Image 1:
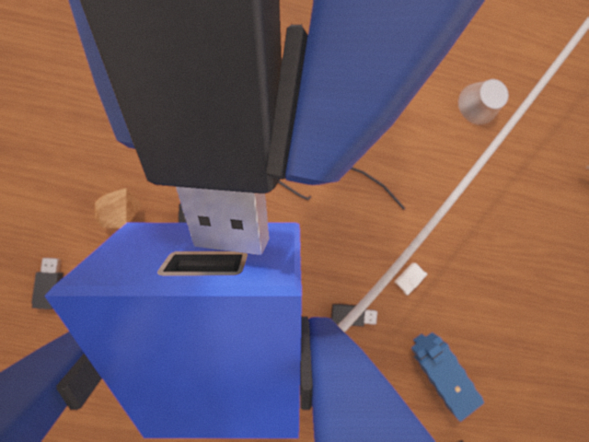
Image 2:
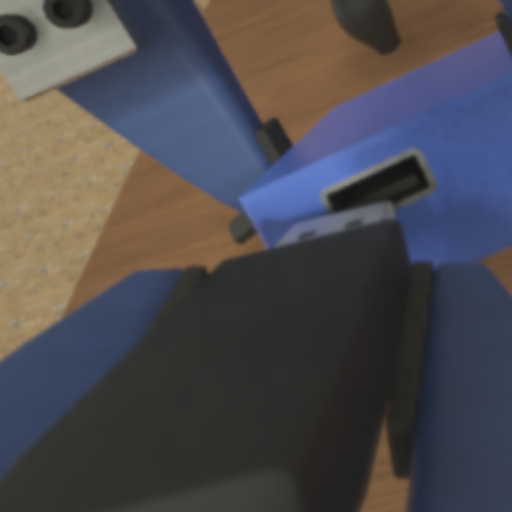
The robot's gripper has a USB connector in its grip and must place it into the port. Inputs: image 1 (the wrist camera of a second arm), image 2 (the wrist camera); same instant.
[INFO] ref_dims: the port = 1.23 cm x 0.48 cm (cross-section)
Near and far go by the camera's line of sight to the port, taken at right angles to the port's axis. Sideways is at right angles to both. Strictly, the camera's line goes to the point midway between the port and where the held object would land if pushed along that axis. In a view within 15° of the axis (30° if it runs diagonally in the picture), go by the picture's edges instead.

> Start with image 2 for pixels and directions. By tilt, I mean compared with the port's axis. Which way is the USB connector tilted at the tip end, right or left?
Right
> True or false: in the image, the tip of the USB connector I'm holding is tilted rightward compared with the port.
True
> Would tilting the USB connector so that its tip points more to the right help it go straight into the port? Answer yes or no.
no
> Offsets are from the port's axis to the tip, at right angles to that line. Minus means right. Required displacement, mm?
-1.5 mm
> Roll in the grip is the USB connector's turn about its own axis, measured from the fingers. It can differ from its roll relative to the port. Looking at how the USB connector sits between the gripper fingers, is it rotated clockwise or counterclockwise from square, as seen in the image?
Counterclockwise
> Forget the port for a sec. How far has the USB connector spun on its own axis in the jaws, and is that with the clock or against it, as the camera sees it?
13 degrees against the clock
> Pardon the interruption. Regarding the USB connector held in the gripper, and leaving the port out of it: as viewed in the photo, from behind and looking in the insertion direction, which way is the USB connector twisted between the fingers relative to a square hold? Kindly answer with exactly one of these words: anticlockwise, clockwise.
anticlockwise
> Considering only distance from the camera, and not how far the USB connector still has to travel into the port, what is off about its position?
It is too far from the camera
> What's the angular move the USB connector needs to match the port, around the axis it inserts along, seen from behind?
12 degrees counterclockwise
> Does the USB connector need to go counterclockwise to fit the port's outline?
Yes
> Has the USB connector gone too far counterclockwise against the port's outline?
No
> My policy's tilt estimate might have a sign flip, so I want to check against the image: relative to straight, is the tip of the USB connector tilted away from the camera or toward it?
The tip is tilted away from the camera.
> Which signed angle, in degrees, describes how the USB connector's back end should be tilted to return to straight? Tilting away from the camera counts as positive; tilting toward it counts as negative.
+3°
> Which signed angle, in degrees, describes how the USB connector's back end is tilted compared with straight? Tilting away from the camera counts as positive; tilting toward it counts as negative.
-3°
